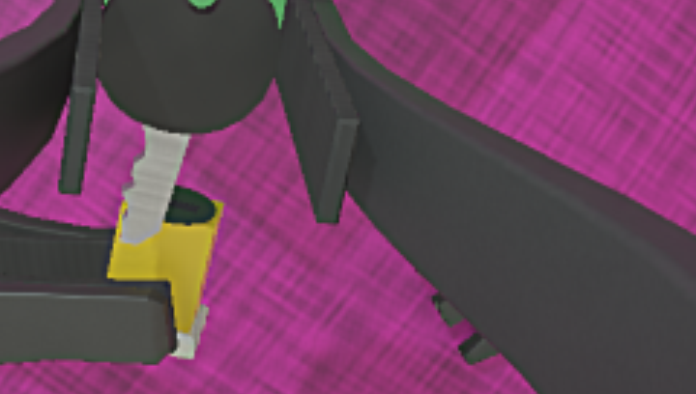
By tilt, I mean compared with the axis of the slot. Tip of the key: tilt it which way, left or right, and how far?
5° to the right
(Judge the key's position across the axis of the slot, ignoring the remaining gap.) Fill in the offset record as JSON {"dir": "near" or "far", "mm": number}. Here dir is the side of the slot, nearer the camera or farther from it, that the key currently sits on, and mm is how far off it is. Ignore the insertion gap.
{"dir": "near", "mm": 15.7}
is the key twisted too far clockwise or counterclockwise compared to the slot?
counterclockwise
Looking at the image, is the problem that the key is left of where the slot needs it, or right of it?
It's left of it.
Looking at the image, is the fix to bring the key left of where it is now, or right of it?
The fix is to bring it right.
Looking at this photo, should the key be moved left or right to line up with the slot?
It should be moved right.
